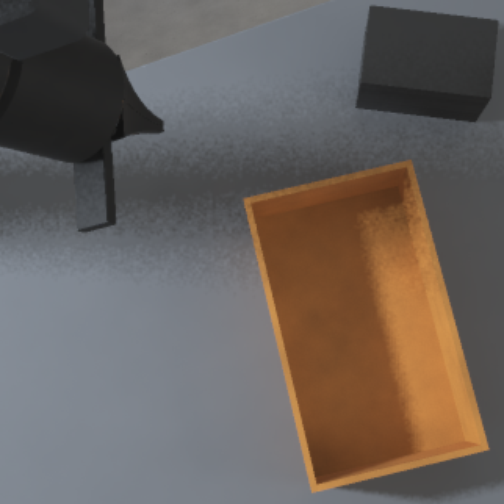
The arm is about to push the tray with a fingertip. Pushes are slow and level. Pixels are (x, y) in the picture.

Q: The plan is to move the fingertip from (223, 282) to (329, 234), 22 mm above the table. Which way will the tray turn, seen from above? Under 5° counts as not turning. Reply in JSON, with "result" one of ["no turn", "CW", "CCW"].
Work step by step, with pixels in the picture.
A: In the picture, it goes mostly right.
The center of mass is at (359, 325).
The push's line passes above the center of mass.
Pushing right, above the center of mass, turns it clockwise.
Answer: {"result": "CW"}
